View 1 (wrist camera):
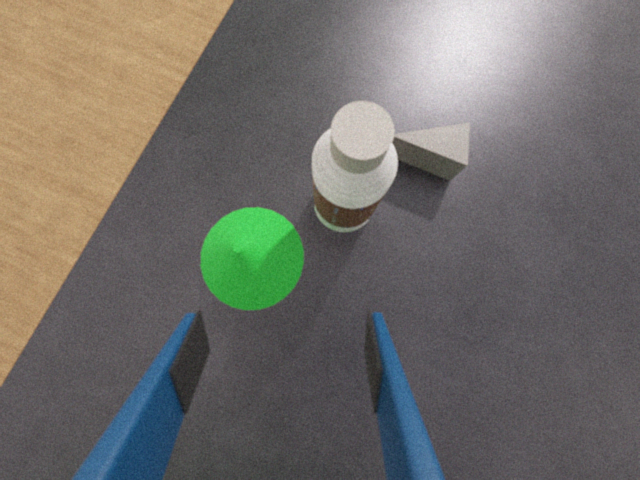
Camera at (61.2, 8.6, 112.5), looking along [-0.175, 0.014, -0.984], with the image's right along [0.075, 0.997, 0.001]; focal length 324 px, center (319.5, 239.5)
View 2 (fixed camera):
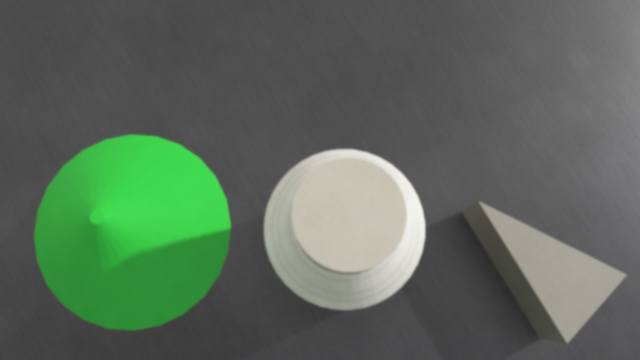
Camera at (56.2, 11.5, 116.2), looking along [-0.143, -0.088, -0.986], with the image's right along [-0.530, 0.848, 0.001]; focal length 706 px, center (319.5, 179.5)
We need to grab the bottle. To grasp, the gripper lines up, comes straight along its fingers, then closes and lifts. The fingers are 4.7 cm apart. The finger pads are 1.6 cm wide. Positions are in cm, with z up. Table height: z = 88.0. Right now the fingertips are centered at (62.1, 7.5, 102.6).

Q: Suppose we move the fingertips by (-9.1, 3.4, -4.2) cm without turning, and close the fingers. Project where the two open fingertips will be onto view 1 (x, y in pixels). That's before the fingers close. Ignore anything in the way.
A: (306, 118) and (405, 118)

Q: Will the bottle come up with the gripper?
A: Yes

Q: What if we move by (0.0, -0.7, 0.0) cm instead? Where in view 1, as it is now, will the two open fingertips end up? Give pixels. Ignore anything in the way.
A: (180, 332) and (340, 332)

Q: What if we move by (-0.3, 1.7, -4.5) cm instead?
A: (281, 309) and (389, 309)

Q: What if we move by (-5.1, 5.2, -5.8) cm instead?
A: (348, 205) and (441, 205)

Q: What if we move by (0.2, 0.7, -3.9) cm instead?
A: (254, 324) and (369, 324)
